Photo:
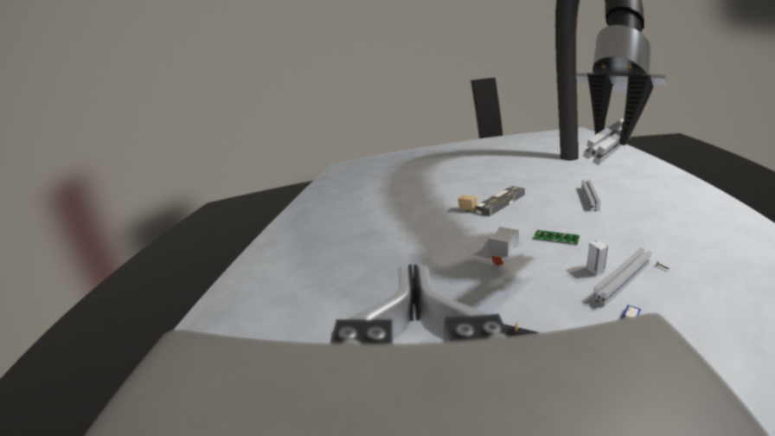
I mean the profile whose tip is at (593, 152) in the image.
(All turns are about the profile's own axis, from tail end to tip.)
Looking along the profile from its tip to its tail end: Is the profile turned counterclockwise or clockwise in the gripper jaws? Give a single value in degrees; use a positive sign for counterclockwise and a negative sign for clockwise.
-22.9

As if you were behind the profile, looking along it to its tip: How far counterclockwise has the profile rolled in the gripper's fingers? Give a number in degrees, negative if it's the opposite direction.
22.9

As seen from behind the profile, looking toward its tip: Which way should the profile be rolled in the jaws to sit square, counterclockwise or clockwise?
Clockwise

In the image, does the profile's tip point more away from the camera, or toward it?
Toward
